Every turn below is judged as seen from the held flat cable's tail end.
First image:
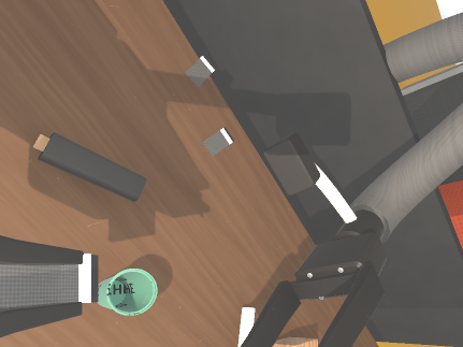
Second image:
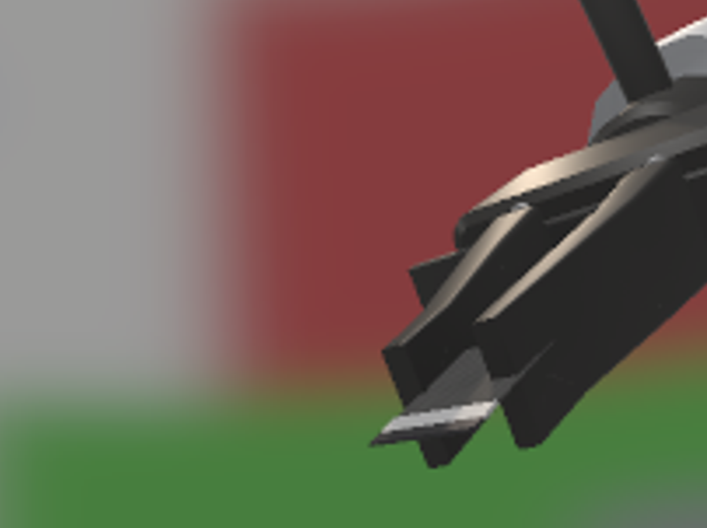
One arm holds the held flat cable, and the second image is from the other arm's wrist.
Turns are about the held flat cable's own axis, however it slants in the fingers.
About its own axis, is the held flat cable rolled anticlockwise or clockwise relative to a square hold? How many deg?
Anticlockwise, 3 deg
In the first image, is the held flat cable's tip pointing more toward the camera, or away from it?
Away
